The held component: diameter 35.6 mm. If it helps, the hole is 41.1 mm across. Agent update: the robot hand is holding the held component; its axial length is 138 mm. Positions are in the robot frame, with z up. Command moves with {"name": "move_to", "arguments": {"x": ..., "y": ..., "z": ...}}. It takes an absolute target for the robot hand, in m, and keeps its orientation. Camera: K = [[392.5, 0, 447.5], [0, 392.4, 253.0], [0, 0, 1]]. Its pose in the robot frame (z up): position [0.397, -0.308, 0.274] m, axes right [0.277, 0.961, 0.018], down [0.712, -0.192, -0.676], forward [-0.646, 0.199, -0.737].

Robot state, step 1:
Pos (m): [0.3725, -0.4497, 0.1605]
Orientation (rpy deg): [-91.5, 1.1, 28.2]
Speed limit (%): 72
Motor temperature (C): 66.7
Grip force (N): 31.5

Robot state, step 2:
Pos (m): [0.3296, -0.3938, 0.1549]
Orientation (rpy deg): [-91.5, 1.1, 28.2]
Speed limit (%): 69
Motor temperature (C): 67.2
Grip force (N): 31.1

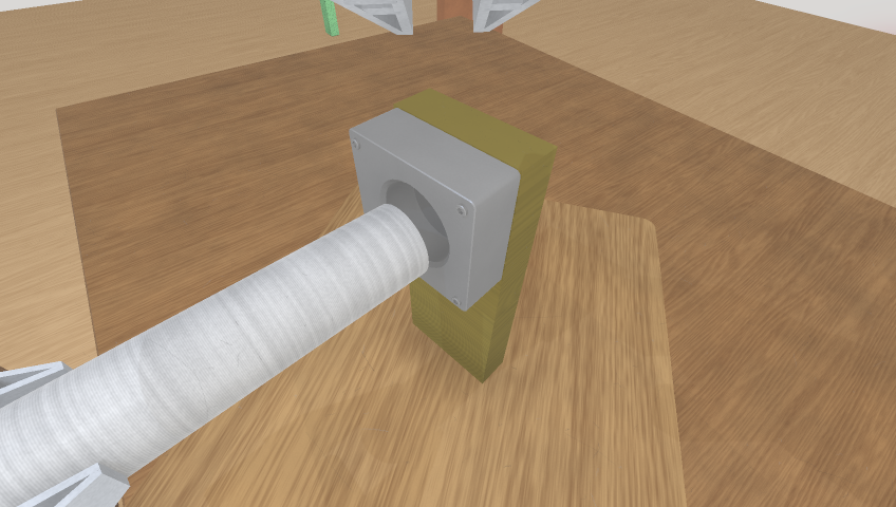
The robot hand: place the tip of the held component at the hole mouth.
{"name": "move_to", "arguments": {"x": 0.3261, "y": -0.3878, "z": 0.1590}}
